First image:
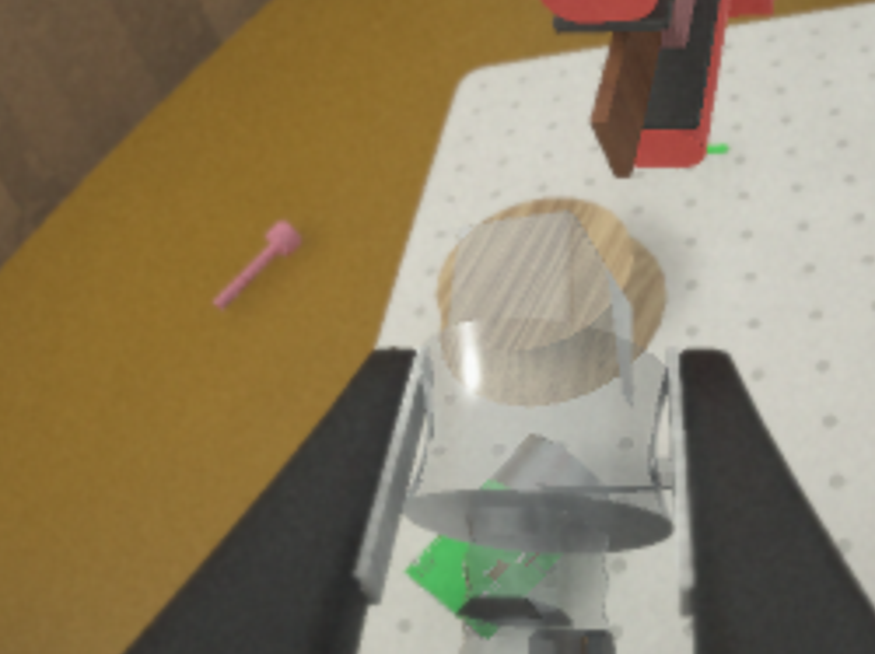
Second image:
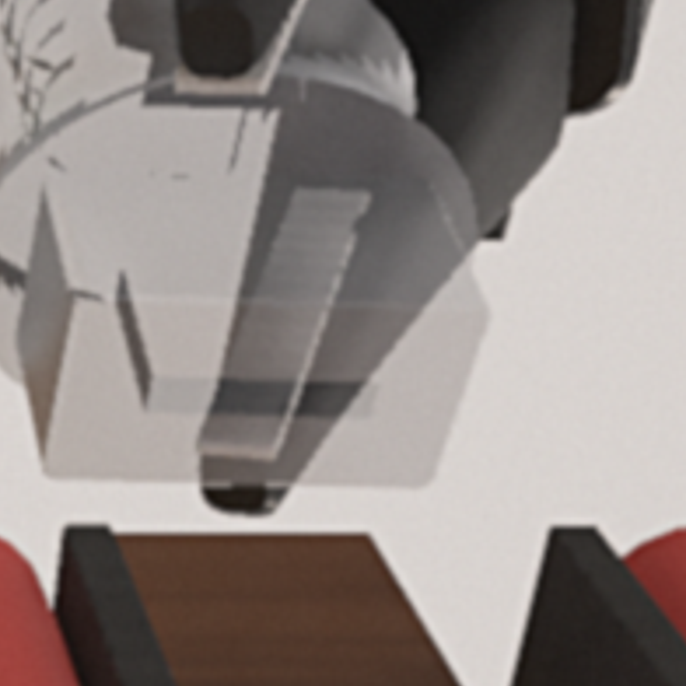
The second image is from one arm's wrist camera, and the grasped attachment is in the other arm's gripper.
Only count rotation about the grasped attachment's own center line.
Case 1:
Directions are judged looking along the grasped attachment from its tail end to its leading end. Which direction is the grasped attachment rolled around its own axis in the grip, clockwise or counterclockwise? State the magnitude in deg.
counterclockwise, 14°
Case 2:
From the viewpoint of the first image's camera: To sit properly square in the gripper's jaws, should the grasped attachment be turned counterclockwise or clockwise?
clockwise
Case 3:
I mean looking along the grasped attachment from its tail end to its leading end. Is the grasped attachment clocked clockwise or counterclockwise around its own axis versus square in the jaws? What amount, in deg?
counterclockwise, 14°
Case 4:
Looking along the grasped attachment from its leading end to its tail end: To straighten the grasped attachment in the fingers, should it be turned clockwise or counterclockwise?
counterclockwise
